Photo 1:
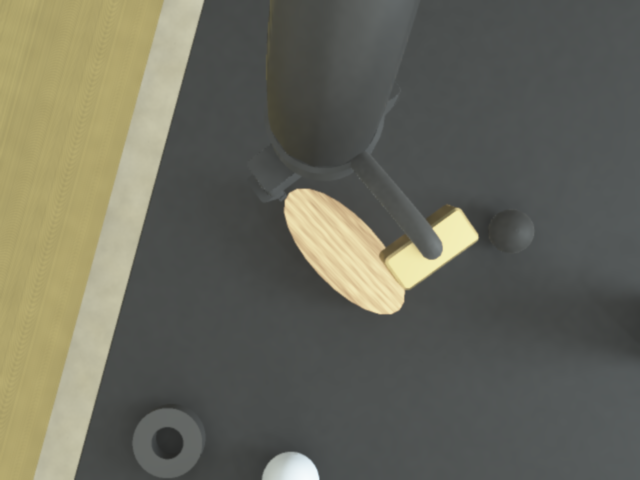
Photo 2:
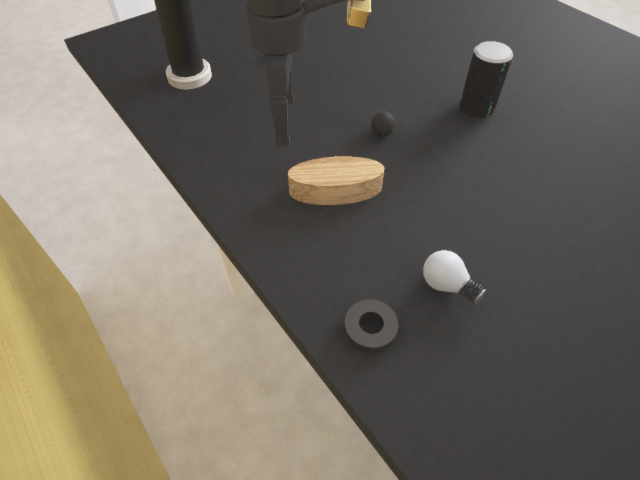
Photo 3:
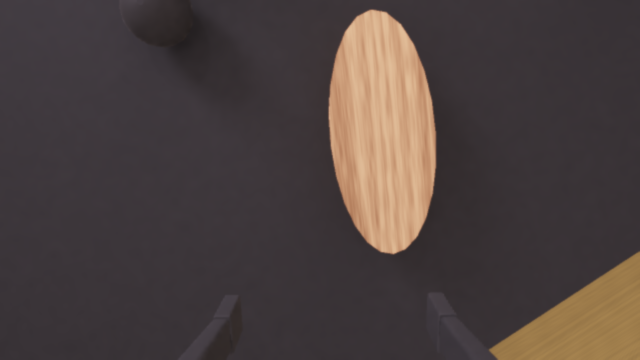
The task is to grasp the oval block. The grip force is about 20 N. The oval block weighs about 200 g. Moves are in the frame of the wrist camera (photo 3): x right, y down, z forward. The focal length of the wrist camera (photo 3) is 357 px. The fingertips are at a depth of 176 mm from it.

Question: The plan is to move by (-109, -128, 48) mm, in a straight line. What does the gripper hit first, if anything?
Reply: Nothing
